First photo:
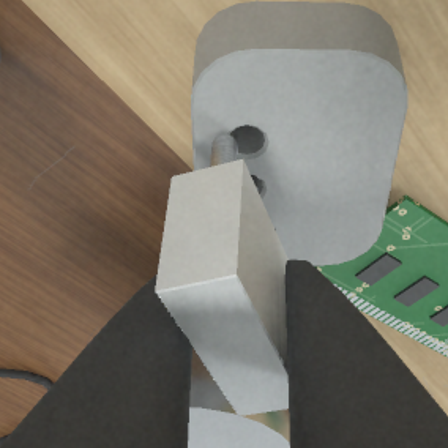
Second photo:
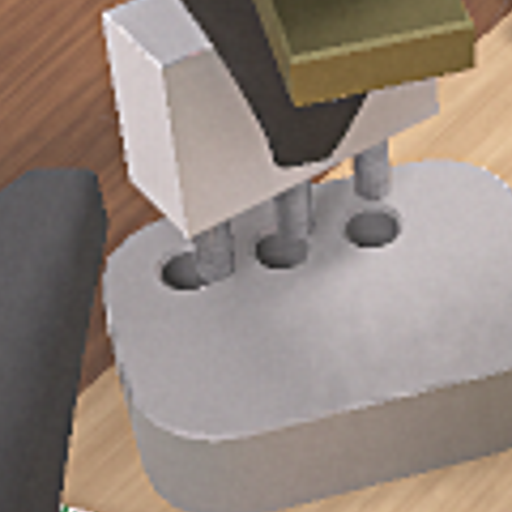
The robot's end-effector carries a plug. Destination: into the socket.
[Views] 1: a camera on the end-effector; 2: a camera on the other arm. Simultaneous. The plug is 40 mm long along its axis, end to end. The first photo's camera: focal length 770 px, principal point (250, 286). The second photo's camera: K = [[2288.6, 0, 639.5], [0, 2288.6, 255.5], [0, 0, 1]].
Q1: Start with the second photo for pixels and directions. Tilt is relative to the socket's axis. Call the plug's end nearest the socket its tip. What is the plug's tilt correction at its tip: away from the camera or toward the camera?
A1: The tip needs 2° away from the camera.
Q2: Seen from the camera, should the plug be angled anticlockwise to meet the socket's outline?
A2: No
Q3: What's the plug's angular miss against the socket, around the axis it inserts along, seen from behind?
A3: 20 degrees counterclockwise
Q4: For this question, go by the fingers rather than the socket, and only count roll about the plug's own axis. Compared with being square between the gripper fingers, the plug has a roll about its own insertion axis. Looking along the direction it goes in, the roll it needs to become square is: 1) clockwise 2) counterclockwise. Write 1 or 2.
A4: 1
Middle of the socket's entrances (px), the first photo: (245, 189)
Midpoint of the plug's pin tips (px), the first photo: (246, 190)
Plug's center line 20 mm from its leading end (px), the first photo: (242, 265)
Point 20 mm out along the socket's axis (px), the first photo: (245, 263)
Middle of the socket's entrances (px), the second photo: (281, 246)
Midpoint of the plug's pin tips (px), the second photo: (296, 227)
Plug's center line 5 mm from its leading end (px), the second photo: (293, 198)
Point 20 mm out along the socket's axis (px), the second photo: (267, 131)
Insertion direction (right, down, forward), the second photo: [-0.03, 0.70, 0.72]
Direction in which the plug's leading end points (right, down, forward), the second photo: [-0.03, 0.72, 0.69]
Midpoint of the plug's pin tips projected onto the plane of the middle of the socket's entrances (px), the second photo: (297, 242)
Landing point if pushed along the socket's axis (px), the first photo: (246, 181)
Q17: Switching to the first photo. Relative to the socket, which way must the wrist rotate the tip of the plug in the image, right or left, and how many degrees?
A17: Left, 2 degrees
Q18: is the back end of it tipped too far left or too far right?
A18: left
